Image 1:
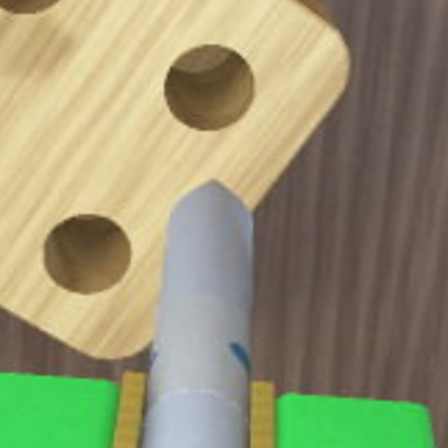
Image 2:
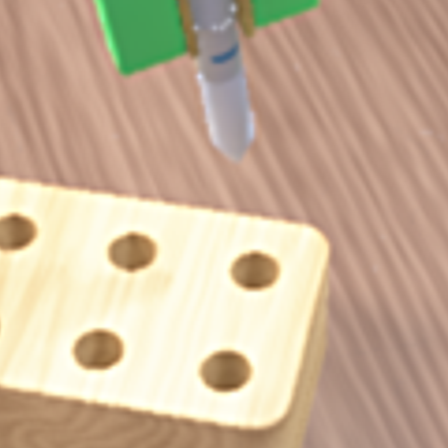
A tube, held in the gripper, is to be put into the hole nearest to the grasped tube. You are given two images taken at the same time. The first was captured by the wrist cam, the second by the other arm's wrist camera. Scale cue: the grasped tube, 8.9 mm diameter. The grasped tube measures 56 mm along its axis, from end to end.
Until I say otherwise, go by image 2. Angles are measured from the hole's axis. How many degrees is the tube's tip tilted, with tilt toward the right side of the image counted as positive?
4.7°
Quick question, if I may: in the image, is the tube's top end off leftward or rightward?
It is off 4.7° leftward.
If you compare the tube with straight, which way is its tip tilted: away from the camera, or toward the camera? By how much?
Away from the camera, 7.7 degrees
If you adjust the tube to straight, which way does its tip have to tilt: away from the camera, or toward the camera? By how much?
Toward the camera, 7.7 degrees
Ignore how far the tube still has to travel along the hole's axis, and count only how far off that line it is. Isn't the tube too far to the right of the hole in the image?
No
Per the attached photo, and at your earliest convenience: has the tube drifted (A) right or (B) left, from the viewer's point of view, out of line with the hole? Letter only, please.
B
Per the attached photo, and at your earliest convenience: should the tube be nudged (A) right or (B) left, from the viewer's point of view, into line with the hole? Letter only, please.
A
